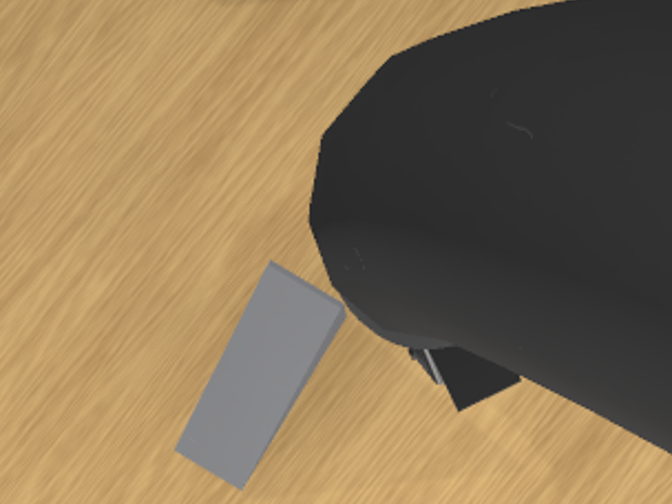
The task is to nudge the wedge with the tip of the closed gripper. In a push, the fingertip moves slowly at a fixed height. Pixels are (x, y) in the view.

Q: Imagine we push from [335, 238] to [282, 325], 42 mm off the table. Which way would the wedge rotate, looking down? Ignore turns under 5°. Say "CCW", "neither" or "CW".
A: neither
